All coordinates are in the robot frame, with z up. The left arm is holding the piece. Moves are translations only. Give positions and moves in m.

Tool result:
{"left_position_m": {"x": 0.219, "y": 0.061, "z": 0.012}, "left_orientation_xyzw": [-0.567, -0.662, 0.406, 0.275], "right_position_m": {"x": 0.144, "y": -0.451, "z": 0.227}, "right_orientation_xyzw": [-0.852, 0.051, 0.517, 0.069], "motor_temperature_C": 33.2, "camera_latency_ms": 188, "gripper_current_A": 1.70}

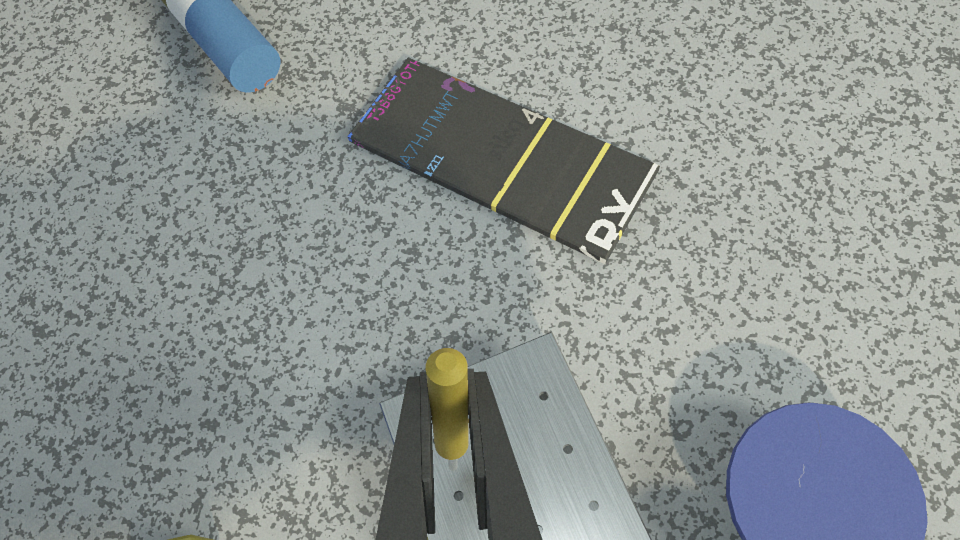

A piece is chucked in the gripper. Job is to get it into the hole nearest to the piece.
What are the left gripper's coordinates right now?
{"x": 0.219, "y": 0.061, "z": 0.012}
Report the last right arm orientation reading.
[-0.852, 0.051, 0.517, 0.069]
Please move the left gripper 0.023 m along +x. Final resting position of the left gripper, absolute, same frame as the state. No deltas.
{"x": 0.242, "y": 0.061, "z": 0.012}
